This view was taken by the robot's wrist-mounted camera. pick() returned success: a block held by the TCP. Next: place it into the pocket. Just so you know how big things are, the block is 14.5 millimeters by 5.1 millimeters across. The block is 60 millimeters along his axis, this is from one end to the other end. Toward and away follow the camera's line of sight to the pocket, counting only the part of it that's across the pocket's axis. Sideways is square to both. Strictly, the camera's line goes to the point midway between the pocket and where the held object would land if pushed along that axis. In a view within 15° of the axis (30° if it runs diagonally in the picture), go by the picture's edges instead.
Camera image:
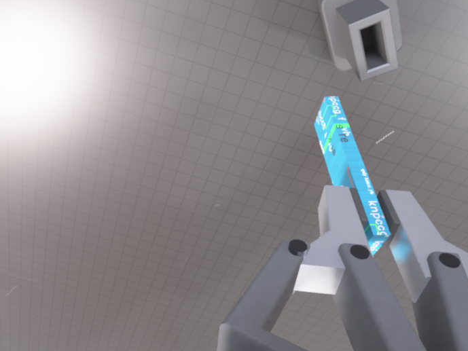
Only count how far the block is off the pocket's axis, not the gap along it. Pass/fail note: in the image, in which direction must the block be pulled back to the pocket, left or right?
Right
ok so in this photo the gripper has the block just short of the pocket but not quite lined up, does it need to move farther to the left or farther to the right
farther to the right
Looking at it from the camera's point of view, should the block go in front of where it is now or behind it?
front
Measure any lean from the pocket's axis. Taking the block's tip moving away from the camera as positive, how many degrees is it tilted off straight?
-18°
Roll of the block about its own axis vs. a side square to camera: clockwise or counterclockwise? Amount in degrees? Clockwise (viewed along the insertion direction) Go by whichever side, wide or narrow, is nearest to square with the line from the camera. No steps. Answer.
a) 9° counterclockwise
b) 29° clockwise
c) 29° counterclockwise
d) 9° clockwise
b
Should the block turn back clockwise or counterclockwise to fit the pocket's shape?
counterclockwise
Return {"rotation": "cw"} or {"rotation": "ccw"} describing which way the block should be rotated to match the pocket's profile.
{"rotation": "ccw"}
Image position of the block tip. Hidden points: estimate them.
(325, 111)
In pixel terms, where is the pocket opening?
(374, 47)
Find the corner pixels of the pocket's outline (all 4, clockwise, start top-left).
(360, 30), (381, 22), (388, 63), (368, 70)
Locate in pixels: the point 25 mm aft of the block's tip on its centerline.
(342, 159)
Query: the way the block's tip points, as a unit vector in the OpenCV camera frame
[-0.02, -0.81, 0.58]
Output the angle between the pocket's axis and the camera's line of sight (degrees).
24
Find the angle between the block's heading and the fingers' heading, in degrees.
19
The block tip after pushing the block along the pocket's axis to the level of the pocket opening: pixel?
(320, 96)
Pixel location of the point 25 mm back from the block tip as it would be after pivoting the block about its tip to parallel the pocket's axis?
(337, 143)
